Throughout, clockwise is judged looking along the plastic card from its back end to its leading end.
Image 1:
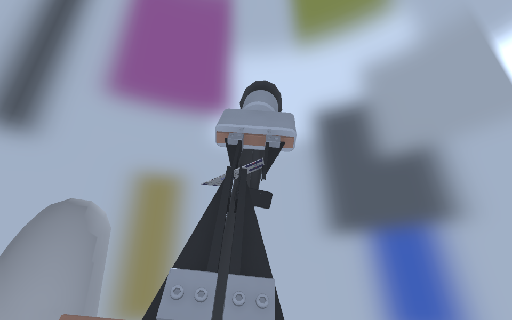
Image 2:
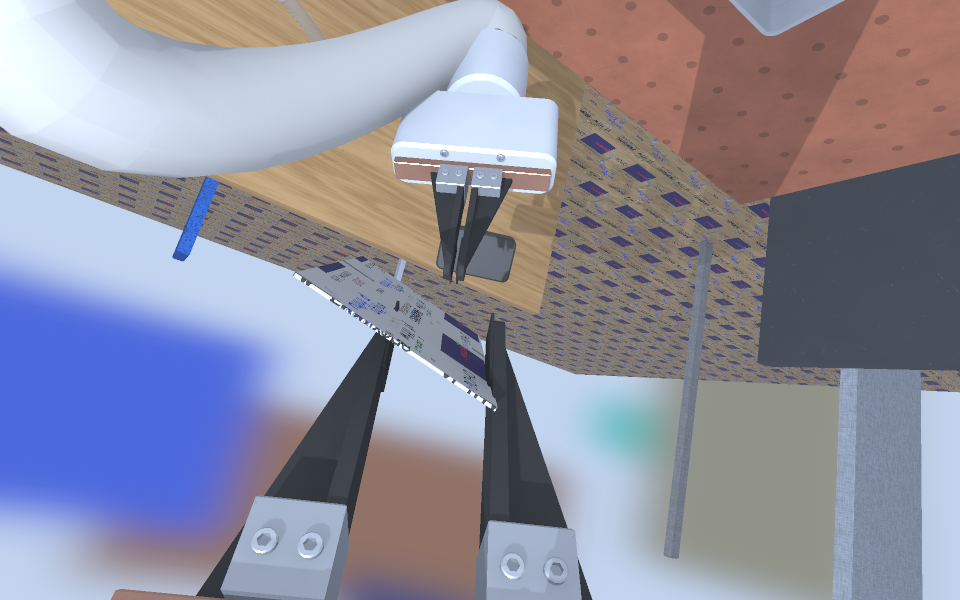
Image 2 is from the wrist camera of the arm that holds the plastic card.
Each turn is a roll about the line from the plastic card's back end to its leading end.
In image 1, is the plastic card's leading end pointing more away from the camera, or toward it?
Toward
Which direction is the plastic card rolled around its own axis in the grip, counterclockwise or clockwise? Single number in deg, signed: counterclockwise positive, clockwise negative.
-27
